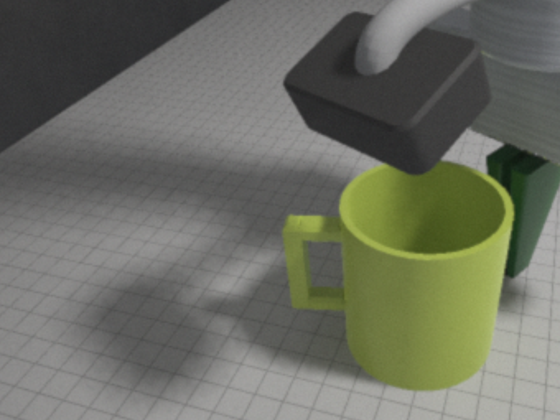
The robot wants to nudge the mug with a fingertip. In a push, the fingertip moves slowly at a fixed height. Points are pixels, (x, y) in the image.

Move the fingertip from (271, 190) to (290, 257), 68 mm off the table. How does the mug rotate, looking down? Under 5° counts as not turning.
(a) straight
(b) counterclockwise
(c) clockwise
b
